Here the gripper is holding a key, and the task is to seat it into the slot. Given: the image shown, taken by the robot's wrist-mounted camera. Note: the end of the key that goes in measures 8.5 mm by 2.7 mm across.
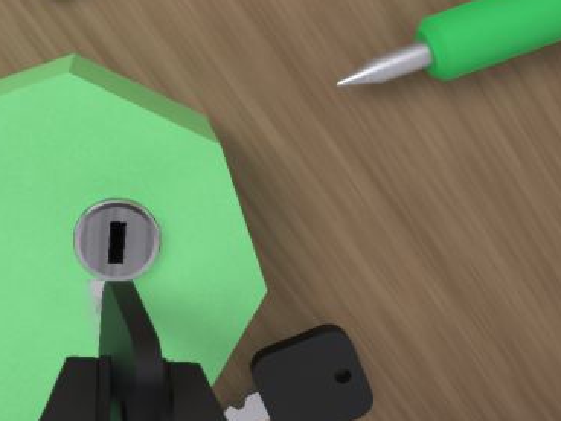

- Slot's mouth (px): x=116, y=242
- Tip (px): x=92, y=285
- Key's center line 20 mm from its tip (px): x=112, y=342
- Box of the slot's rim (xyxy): [107, 220, 126, 264]
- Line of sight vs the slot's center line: 22°
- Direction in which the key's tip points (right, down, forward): [-0.21, -0.29, 0.93]
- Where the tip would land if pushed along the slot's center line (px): x=93, y=268

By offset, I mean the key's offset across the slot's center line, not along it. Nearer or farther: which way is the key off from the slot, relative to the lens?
Farther

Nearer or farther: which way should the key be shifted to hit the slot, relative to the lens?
Nearer

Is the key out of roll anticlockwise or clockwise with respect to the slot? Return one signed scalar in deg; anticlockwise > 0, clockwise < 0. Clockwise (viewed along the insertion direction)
0

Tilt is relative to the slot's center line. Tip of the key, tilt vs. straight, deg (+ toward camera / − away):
2°

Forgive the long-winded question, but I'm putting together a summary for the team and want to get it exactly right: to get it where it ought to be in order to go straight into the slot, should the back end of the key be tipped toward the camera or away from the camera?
Toward

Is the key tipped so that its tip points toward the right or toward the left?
Its tip points toward the left.

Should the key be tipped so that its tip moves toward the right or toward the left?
Its tip should move toward the right.

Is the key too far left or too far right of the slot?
left
